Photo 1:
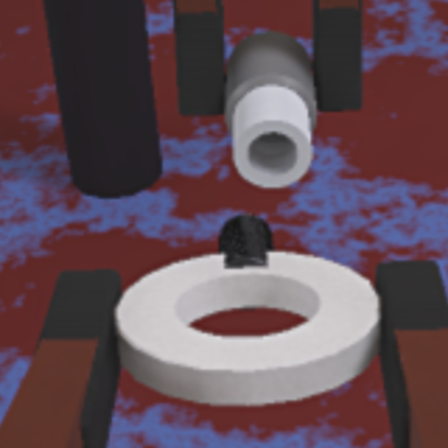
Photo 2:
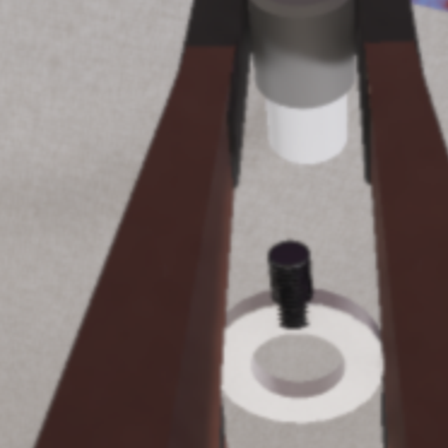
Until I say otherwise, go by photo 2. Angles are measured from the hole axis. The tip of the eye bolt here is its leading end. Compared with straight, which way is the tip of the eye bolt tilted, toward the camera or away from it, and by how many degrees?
Away from the camera, 11°
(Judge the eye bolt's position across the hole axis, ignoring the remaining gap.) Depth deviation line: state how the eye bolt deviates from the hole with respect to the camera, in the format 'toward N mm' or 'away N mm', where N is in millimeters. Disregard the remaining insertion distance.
toward 1.9 mm
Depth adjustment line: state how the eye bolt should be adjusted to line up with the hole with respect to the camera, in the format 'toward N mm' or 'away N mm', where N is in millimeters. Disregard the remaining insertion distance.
away 1.9 mm
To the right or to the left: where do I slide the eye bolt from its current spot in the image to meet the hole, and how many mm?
To the right, 4.5 mm
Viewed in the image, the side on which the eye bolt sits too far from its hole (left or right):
Left
